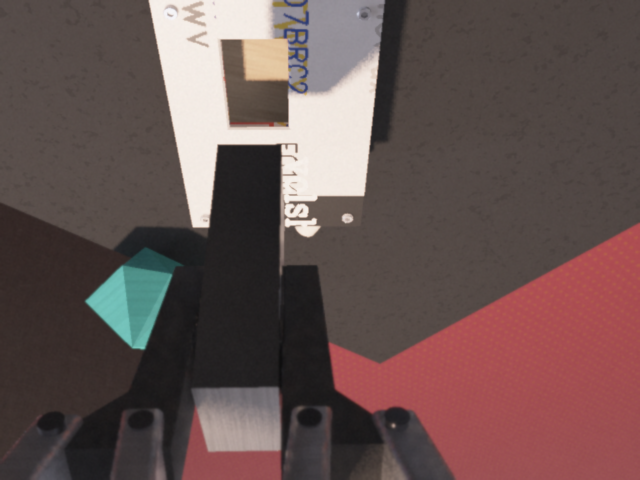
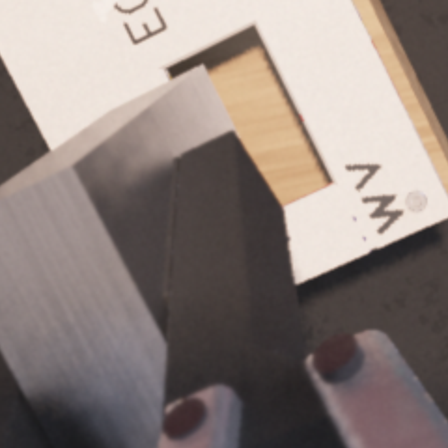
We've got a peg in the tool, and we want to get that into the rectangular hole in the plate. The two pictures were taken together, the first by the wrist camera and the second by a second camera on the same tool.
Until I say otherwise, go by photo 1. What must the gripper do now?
It's lined up and straight, so guide it straight in.
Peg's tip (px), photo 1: (252, 185)
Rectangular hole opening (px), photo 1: (256, 87)
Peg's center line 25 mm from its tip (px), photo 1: (249, 256)
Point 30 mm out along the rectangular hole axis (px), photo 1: (253, 152)
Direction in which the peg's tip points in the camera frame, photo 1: [-0.03, -0.77, 0.63]
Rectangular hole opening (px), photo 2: (248, 127)
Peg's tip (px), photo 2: (201, 174)
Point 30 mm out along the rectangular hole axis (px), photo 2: (219, 161)
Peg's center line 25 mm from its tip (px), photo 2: (166, 215)
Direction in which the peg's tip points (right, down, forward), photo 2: [0.13, -0.20, 0.97]
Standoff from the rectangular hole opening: 42.3 mm
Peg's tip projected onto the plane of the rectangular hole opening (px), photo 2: (244, 123)
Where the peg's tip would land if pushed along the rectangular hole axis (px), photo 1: (257, 89)

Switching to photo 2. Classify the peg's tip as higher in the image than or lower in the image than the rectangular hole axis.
Higher

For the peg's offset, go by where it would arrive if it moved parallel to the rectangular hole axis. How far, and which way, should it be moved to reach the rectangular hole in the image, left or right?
0.8 mm right
